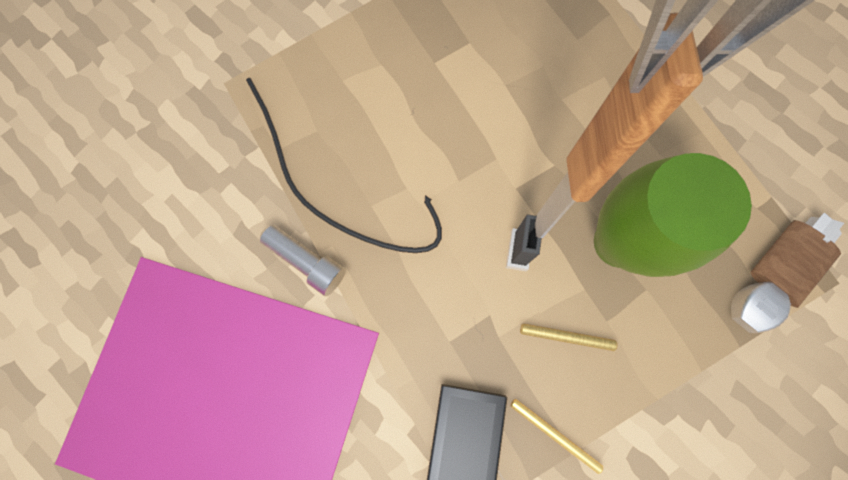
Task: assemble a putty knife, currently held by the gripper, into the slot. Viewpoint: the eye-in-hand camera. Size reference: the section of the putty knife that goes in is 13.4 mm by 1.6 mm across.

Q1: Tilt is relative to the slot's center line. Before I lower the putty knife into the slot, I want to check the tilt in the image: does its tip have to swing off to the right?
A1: Yes
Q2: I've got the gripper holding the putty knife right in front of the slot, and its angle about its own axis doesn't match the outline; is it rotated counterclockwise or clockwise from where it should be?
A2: It's rotated 13° counterclockwise from where it should be.
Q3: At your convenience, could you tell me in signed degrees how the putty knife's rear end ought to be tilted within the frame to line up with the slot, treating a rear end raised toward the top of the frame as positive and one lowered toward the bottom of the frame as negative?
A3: -5°
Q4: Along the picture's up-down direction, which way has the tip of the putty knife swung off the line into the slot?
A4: Downward
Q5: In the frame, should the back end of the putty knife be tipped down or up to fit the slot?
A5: down
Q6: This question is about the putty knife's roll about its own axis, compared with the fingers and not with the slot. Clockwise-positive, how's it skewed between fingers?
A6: -4°
